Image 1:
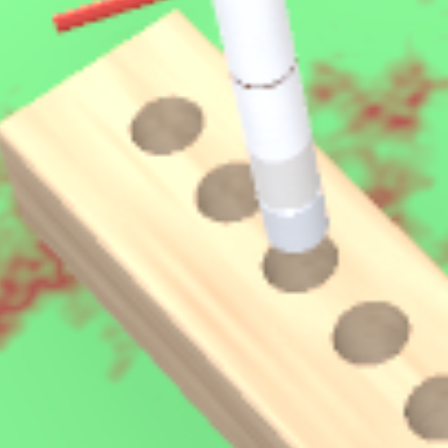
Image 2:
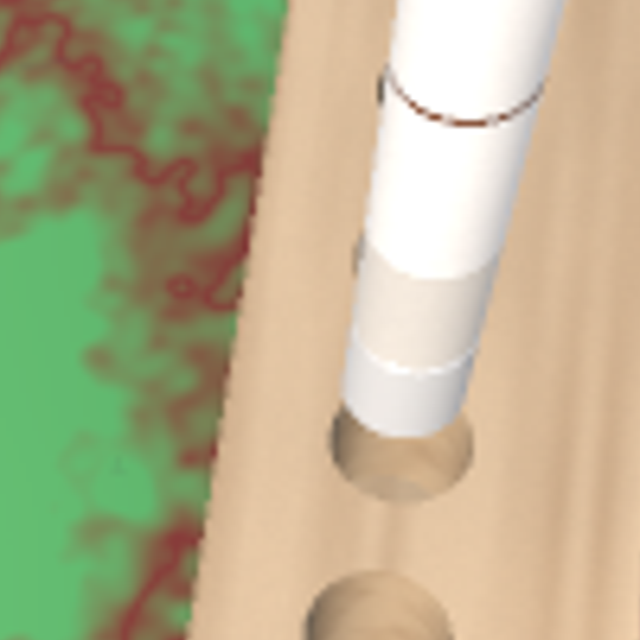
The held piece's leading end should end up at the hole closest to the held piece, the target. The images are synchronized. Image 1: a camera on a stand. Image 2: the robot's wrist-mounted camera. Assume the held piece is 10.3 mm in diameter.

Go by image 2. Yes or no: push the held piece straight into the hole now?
No. Tilt the held piece's rear end 3° to the near side, pivoting on its lower end. Then guide it straight in.
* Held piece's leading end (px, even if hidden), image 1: [297, 229]
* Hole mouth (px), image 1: [300, 261]
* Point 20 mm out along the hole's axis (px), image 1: [283, 187]
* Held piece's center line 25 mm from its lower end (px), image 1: [278, 140]
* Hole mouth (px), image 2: [401, 441]
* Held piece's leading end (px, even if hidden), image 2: [402, 392]
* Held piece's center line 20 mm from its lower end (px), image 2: [426, 269]
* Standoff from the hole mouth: 9 mm
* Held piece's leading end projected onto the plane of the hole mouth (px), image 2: [395, 435]
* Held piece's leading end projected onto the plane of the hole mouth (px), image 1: [305, 261]
